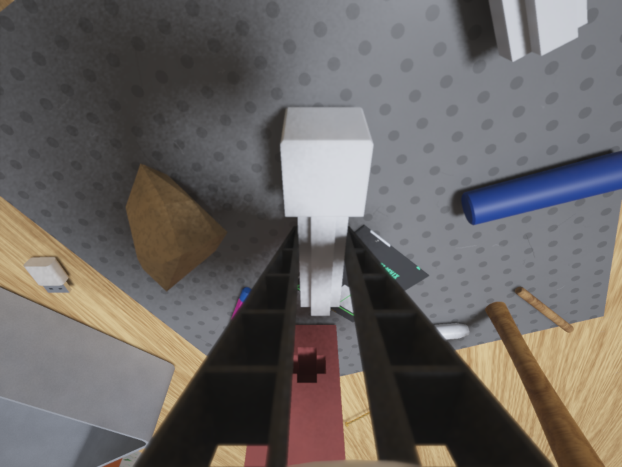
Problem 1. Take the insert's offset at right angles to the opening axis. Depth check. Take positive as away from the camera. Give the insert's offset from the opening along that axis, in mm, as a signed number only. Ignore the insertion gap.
+13.1

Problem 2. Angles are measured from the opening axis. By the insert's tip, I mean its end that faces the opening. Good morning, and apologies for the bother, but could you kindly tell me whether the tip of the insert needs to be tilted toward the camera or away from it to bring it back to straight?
Toward

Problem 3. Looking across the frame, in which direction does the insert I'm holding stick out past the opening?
To the right.

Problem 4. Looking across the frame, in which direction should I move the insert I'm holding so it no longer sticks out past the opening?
To the left.

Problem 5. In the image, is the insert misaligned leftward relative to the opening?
No
